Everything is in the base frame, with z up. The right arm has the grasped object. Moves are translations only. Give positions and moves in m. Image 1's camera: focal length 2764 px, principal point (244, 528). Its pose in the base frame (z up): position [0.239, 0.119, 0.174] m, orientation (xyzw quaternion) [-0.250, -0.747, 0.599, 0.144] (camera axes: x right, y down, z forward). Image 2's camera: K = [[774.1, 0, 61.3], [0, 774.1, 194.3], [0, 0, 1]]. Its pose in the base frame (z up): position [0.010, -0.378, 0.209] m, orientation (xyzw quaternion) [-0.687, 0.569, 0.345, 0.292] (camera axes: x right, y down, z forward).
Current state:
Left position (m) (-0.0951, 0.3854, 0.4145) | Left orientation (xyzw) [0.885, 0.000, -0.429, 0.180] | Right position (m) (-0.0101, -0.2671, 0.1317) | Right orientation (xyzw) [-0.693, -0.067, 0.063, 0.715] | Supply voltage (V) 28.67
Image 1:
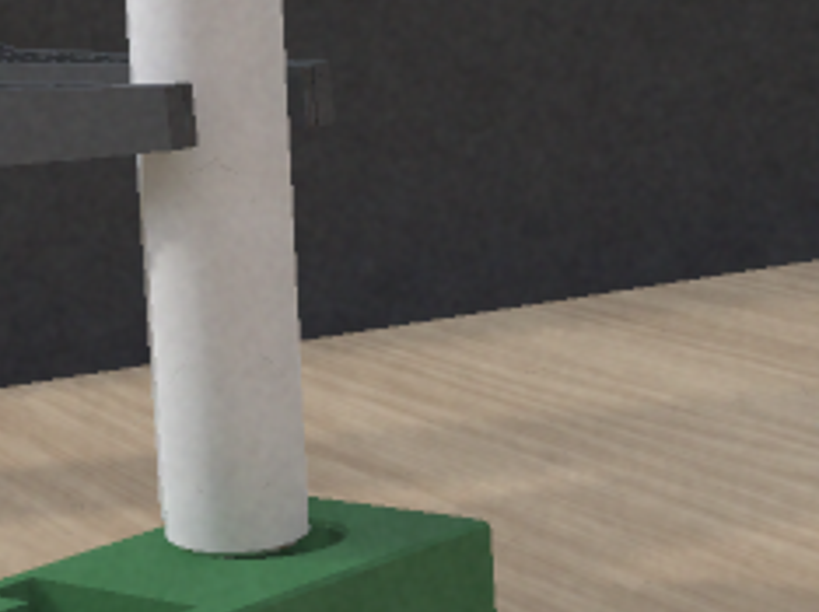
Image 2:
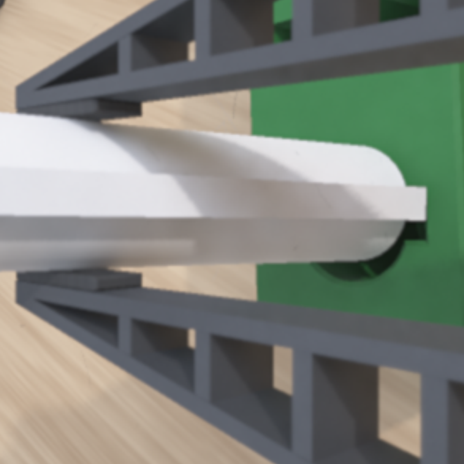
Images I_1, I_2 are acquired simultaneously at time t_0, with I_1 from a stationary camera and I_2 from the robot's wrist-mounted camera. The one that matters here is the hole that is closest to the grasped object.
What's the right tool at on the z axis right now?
0.1317 m
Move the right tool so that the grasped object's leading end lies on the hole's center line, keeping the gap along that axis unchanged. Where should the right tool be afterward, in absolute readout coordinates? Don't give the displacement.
(-0.0151, -0.2650, 0.1317)
